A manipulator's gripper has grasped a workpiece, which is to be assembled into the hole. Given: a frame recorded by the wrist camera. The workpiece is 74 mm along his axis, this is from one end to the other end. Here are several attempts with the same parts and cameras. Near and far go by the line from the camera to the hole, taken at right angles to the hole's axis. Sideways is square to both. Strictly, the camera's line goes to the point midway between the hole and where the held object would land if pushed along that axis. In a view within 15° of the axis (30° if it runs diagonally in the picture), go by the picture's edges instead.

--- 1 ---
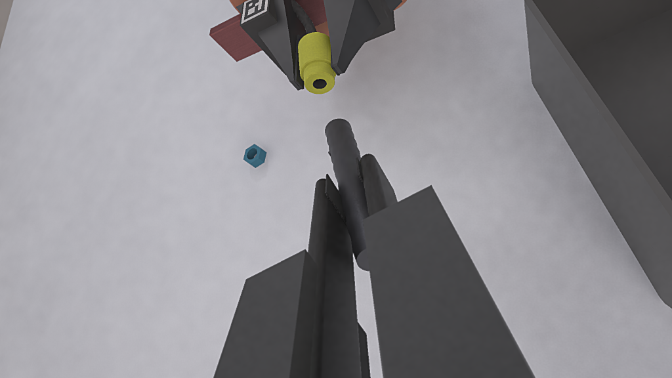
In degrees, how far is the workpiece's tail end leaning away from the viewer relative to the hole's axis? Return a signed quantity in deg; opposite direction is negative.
-22.1

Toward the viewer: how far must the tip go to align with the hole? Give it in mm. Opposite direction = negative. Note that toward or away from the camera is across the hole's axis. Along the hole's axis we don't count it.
-1.6

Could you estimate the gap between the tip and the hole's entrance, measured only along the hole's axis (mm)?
24.4

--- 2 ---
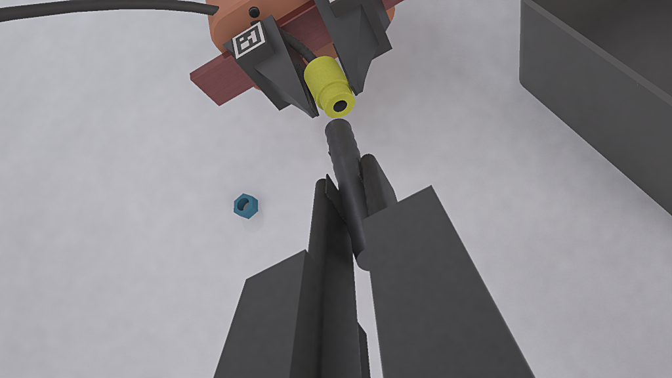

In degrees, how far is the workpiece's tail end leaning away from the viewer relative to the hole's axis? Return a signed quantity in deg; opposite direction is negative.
-19.0

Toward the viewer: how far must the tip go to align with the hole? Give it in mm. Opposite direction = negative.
+0.3

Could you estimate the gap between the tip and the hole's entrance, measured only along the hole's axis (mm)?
7.4

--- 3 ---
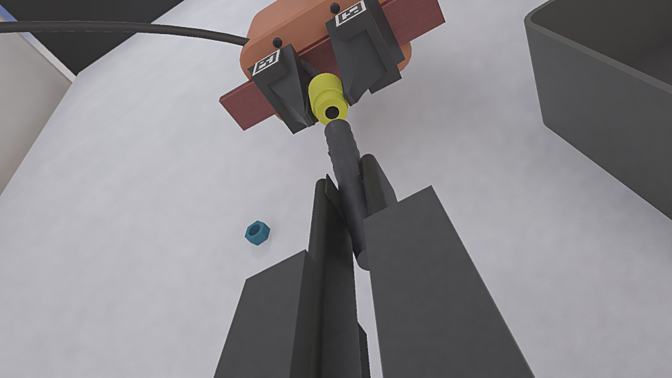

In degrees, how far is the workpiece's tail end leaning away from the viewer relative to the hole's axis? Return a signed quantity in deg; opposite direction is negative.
-0.1

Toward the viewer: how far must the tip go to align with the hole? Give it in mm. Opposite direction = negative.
0.0

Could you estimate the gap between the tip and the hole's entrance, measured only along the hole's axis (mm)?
10.6

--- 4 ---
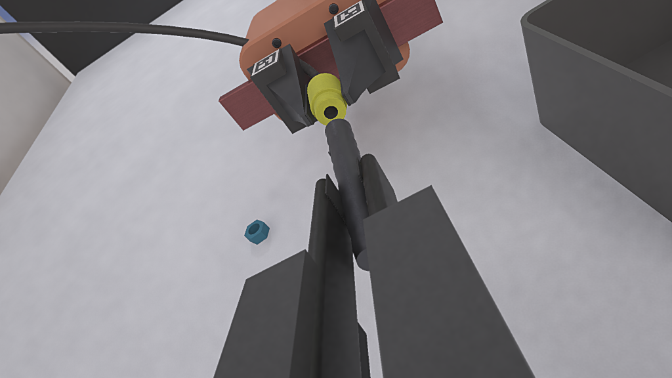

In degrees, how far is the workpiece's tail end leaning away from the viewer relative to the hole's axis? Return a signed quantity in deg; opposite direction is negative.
0.0

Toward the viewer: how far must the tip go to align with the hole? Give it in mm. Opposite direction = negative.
-0.8

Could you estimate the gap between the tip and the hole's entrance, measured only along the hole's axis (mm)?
12.3

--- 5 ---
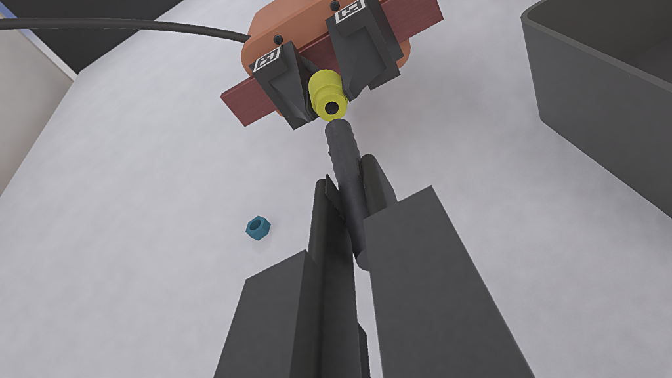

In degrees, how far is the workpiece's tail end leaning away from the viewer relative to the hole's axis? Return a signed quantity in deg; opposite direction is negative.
0.0

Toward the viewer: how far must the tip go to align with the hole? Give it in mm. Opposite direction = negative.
0.0

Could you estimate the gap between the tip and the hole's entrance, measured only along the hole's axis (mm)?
14.5

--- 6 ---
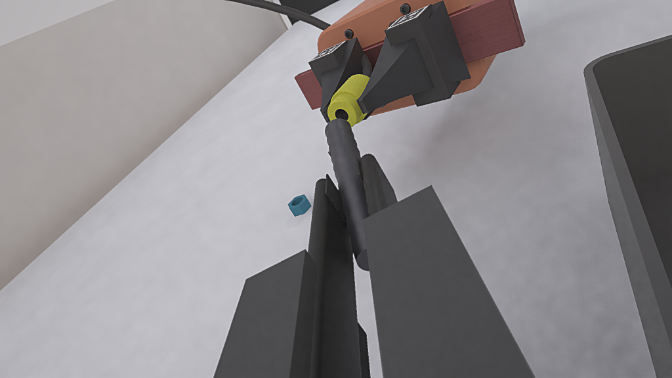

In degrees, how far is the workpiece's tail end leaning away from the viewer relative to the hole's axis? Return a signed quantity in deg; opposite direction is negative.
-21.0

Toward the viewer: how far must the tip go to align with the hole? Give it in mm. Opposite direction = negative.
-1.8

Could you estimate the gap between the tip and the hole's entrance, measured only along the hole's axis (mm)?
9.0

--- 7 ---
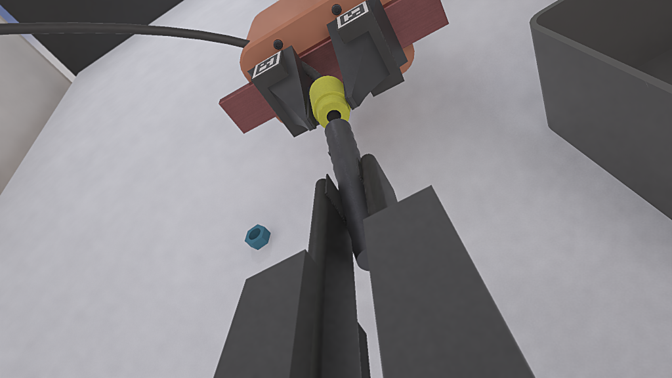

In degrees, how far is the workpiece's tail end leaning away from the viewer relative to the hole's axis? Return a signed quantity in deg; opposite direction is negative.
0.0

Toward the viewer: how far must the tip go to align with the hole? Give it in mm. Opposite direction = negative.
+0.1

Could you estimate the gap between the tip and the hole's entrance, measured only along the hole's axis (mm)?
6.6

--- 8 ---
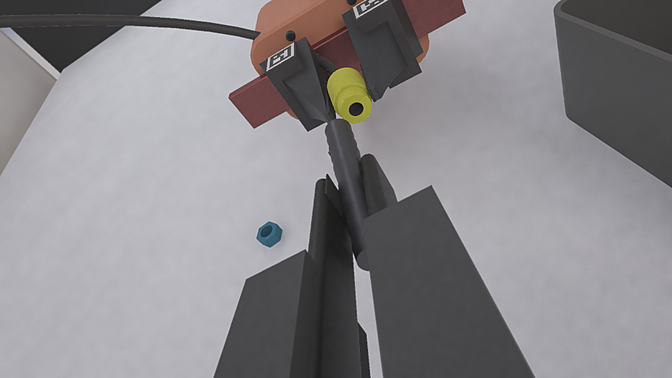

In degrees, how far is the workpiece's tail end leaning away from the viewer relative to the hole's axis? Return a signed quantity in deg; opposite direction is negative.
-1.4

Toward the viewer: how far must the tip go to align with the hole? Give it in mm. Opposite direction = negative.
+1.3

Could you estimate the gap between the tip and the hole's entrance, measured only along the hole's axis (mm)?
2.6
